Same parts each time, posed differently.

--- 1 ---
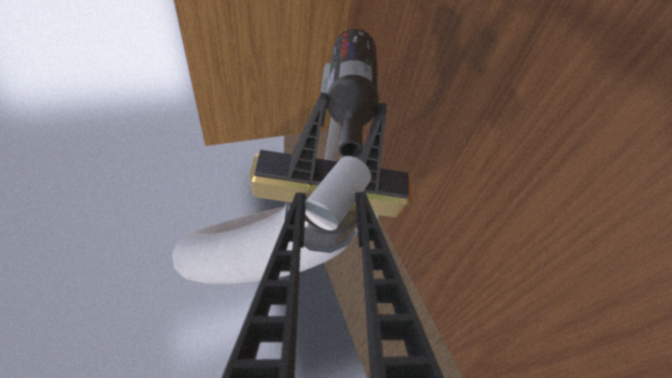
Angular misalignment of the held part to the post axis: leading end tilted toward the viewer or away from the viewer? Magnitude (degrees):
toward, 1 deg

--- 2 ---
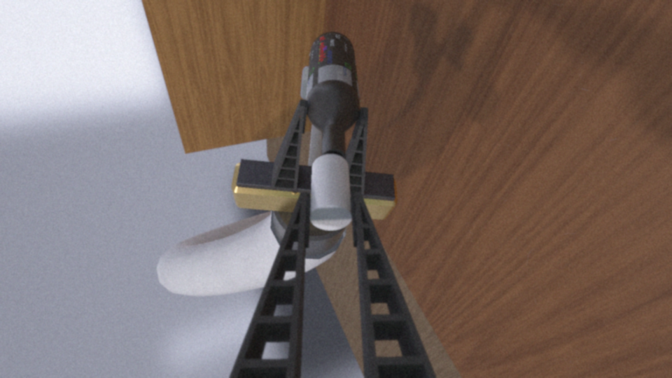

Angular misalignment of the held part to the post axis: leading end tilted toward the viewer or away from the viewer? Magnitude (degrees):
0 deg

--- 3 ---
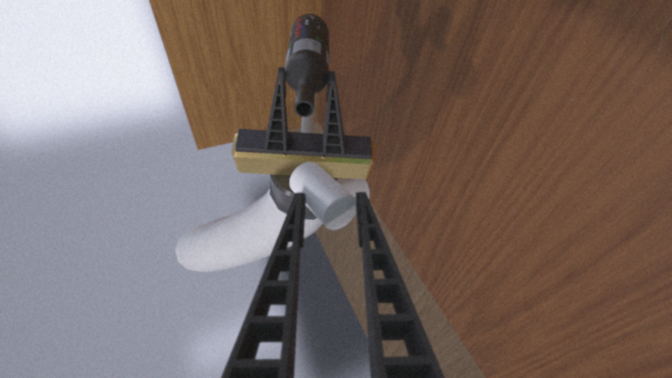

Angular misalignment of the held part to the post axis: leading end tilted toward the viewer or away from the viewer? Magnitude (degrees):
away, 16 deg

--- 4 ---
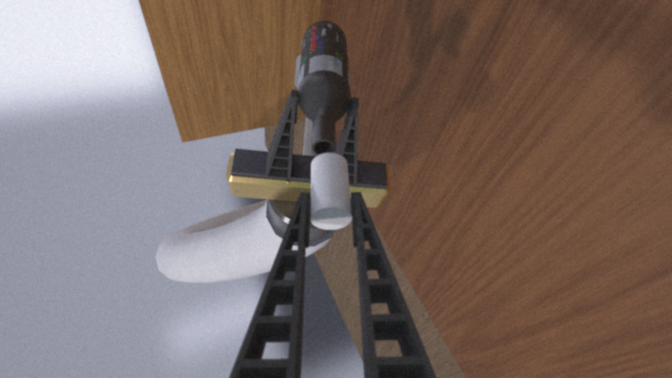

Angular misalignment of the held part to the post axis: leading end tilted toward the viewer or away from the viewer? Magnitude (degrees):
toward, 2 deg

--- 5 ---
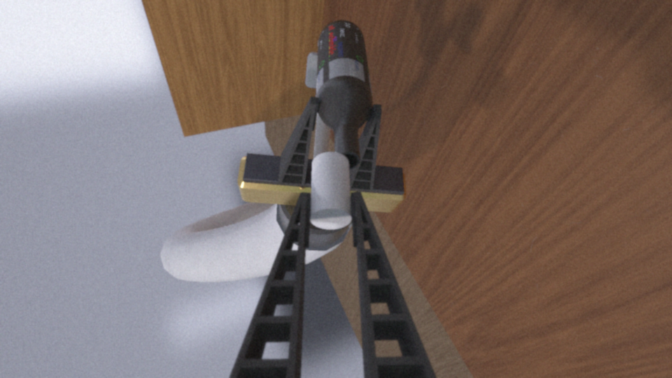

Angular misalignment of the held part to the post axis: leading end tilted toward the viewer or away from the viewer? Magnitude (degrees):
toward, 3 deg
